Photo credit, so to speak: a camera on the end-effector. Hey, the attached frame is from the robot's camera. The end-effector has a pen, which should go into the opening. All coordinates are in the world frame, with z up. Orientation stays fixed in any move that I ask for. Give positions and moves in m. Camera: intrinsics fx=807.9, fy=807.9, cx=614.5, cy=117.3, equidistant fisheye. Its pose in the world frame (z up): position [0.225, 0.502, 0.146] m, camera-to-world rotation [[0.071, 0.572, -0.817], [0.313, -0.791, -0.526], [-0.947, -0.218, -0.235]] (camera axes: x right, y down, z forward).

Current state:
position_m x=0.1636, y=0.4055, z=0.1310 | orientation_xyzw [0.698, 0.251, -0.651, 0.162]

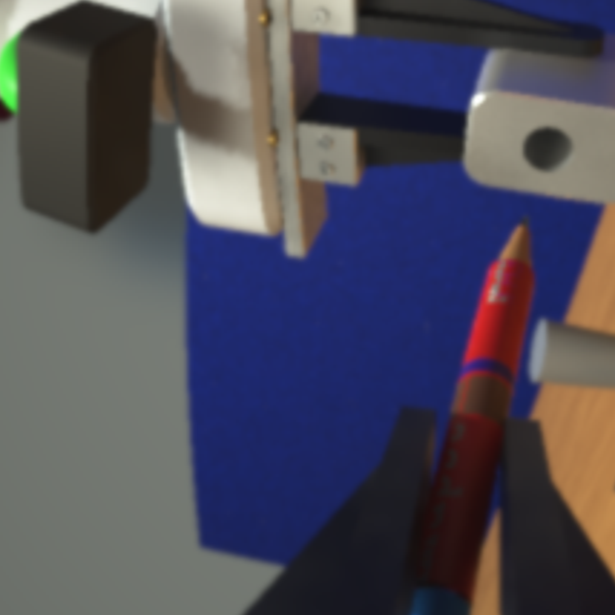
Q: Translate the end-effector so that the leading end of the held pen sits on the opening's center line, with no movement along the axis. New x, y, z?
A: x=0.1641, y=0.4038, z=0.1279
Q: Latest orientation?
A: [0.698, 0.251, -0.651, 0.162]
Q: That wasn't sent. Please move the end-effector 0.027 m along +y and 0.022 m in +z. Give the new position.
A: x=0.1636, y=0.4325, z=0.1530
